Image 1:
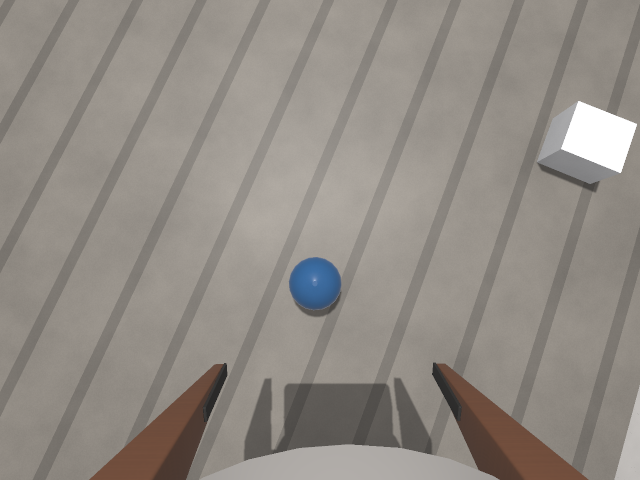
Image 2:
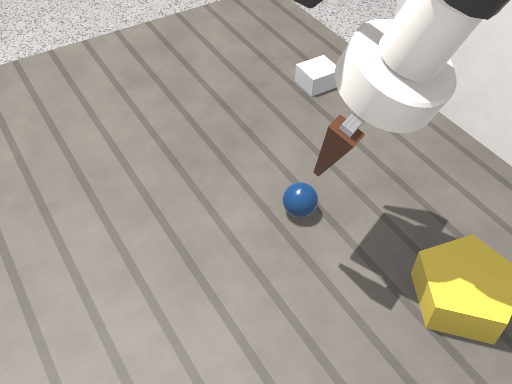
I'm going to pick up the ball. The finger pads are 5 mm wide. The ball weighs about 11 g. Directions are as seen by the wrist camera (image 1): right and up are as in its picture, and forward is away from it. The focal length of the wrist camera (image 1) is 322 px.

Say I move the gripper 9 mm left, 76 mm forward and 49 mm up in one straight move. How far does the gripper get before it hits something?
All the way
